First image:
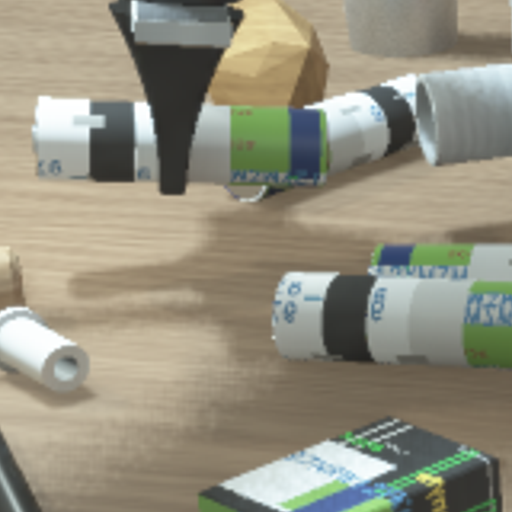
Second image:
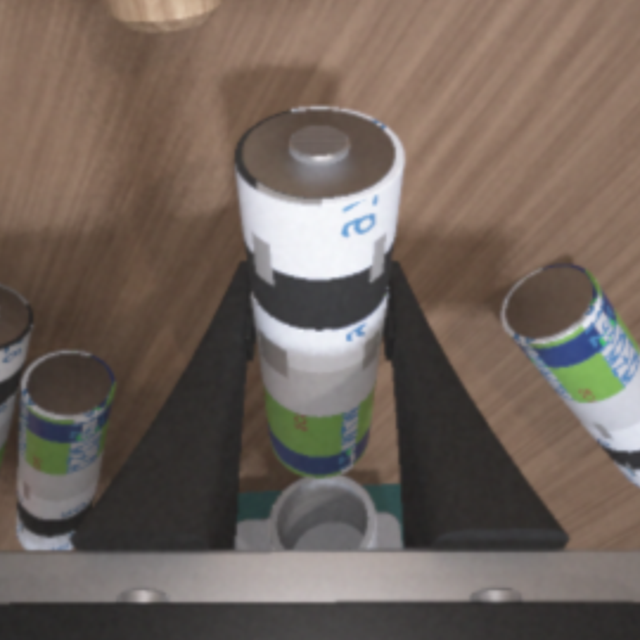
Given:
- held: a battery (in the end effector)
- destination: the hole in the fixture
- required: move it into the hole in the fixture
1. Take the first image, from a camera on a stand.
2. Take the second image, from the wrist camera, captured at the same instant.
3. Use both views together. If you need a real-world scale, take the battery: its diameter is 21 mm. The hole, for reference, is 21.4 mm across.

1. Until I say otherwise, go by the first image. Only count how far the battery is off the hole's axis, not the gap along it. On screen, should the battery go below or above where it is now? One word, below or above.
above
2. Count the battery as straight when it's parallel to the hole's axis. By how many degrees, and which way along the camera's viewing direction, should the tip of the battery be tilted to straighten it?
4° away from the camera
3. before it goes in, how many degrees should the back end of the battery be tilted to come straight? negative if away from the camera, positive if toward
+4°
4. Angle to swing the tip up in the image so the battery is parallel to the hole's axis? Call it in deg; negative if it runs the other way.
9
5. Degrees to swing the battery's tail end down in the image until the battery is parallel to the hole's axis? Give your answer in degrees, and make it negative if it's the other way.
9
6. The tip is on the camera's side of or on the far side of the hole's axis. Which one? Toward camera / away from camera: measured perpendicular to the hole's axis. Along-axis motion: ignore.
far side
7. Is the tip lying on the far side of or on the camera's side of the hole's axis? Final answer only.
far side
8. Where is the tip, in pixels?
(324, 148)
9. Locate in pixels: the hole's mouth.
(425, 120)
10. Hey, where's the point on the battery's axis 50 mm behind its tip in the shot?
(122, 141)
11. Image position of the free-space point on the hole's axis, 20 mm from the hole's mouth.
(350, 129)
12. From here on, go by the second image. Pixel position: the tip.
(319, 431)
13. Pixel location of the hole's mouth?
(322, 520)
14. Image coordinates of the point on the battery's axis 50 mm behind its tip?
(319, 264)
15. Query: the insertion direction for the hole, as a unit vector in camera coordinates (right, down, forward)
[0.12, 0.77, 0.63]
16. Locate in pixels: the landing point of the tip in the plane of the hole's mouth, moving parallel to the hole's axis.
(332, 499)
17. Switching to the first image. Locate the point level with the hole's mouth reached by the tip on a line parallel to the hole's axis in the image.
(424, 136)
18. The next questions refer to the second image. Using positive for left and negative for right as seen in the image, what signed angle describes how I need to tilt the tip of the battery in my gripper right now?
-5°
